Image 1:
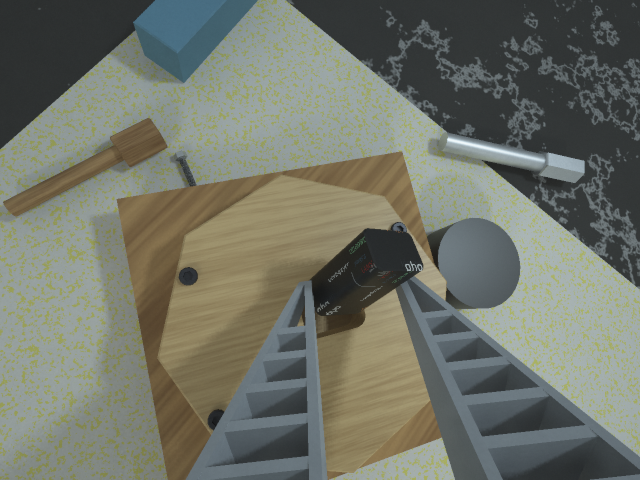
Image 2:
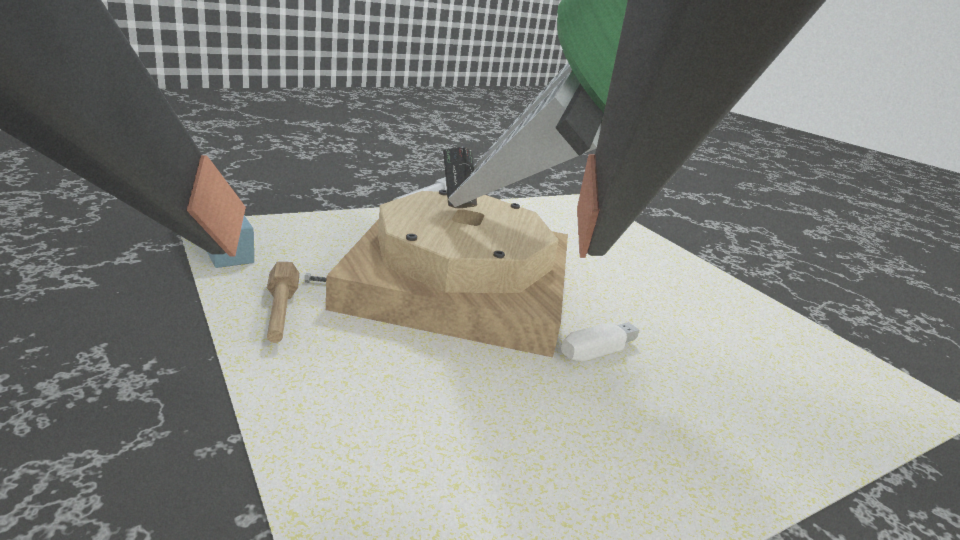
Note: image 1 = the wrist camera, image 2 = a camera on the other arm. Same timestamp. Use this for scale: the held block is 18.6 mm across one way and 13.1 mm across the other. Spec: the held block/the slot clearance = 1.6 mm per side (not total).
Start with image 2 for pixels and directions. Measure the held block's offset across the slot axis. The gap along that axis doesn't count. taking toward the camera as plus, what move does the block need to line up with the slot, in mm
+1 mm
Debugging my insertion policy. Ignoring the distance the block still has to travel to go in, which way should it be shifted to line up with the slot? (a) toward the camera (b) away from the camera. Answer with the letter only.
a
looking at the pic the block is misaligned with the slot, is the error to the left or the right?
to the left
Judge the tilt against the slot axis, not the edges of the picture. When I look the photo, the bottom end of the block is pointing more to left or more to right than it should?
right
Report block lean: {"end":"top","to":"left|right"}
{"end":"top","to":"left"}
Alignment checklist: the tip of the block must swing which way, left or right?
left
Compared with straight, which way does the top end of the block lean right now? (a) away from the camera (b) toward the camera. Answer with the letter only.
a
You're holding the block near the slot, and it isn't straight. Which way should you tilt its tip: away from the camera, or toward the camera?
away
